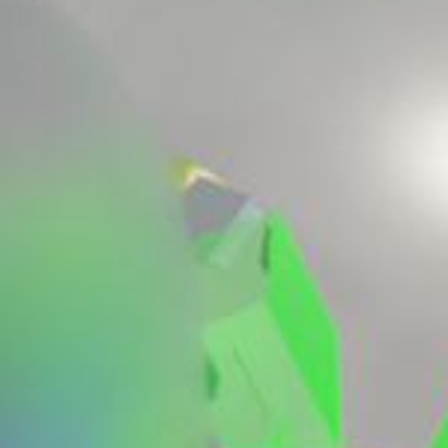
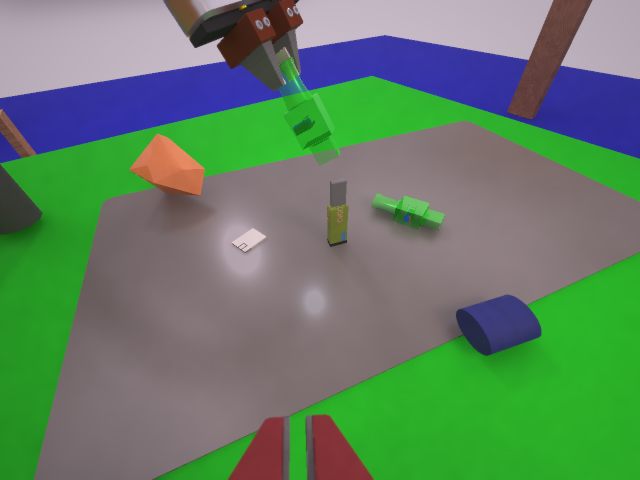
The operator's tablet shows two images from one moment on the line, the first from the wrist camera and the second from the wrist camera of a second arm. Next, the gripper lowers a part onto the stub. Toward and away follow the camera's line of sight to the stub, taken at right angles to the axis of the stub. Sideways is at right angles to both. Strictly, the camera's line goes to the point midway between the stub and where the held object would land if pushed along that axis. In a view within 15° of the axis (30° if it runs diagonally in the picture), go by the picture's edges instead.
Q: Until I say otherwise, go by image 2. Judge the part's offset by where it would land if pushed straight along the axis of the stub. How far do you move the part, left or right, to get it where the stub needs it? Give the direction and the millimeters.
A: 7.9 mm right
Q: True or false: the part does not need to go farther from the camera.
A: True
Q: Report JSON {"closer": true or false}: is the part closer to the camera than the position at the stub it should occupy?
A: {"closer": false}
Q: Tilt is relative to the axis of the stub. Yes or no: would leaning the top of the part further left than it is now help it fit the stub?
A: no
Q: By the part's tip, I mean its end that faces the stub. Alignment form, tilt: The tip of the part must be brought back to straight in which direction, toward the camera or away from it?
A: The tip must be brought back 10° away from the camera.
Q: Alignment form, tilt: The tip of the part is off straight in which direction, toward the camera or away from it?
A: The tip is off straight by 10° toward the camera.
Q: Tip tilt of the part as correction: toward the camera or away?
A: As correction, the tip should be tilted 10° away from the camera.
